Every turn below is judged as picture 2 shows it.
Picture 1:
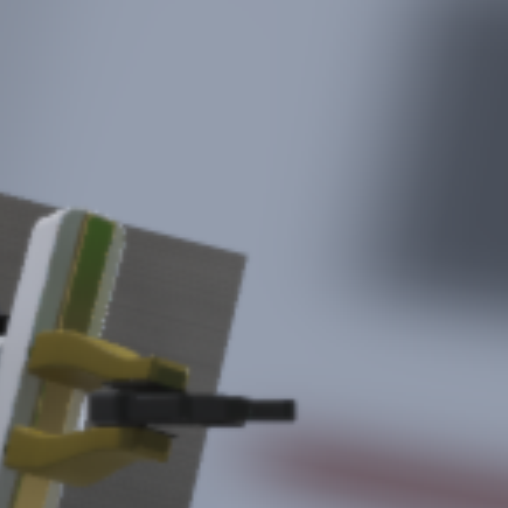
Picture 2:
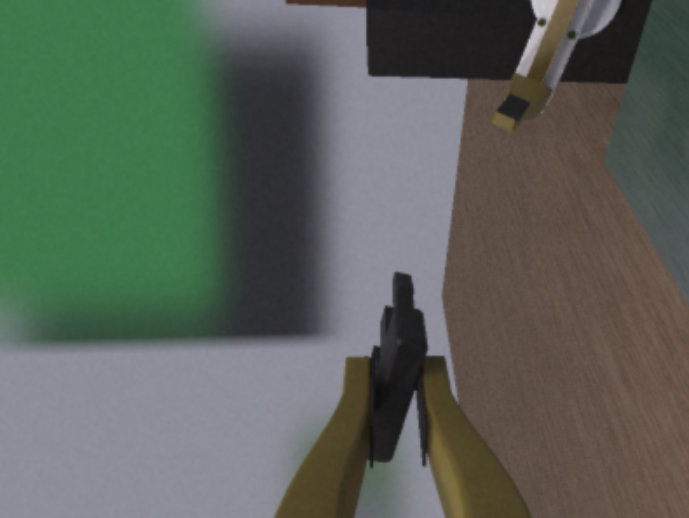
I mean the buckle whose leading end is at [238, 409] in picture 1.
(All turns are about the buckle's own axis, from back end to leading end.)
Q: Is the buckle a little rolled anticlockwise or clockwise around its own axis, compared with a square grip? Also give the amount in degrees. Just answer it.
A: Clockwise, 14°

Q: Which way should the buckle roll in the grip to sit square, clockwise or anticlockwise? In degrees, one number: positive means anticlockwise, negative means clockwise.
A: +14

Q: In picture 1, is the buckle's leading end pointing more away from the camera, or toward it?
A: Toward
